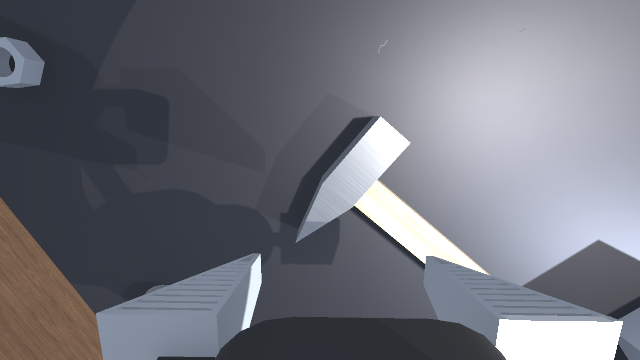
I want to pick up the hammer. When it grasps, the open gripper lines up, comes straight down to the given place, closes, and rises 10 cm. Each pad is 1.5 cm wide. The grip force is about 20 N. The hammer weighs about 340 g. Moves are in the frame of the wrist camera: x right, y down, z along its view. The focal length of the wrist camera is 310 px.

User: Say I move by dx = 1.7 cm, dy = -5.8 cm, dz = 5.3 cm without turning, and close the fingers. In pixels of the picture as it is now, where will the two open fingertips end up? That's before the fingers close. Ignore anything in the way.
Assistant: (303, 155) and (423, 156)

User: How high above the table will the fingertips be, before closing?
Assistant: 0.6 cm

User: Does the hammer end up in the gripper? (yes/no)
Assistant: yes

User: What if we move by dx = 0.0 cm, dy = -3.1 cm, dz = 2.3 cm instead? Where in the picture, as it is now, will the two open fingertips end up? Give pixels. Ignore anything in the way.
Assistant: (269, 199) and (410, 201)

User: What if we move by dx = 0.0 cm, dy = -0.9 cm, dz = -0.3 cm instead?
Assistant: (259, 249) and (426, 251)
